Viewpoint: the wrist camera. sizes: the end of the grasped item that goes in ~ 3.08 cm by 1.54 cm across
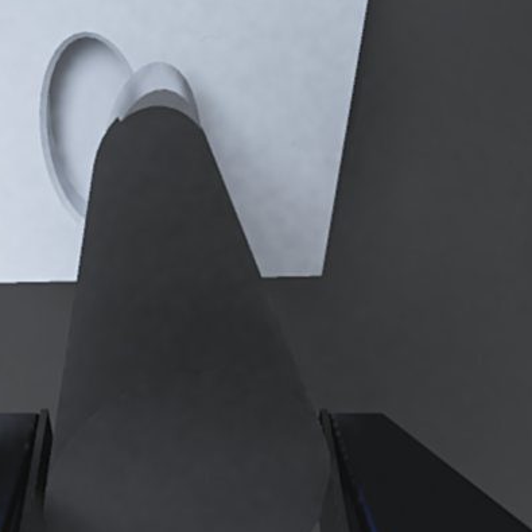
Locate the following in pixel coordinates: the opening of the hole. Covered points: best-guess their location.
(95, 143)

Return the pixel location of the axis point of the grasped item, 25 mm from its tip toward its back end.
(158, 253)

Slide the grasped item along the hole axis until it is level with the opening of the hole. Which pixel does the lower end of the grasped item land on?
(149, 142)

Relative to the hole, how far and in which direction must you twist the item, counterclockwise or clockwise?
Twist it 8° counterclockwise.

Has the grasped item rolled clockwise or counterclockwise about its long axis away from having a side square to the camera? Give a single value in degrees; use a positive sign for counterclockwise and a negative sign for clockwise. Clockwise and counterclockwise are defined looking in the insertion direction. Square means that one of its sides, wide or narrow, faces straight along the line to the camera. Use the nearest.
-12

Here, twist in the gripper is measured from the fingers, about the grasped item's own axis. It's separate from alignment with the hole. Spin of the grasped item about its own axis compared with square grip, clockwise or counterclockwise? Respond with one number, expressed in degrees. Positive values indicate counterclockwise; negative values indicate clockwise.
-8

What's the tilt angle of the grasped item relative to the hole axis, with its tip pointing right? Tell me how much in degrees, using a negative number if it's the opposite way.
-3

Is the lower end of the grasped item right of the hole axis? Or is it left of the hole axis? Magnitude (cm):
0.86 cm right

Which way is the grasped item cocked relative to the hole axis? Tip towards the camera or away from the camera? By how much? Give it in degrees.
0 deg

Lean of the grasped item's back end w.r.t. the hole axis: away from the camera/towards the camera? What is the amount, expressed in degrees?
0 deg
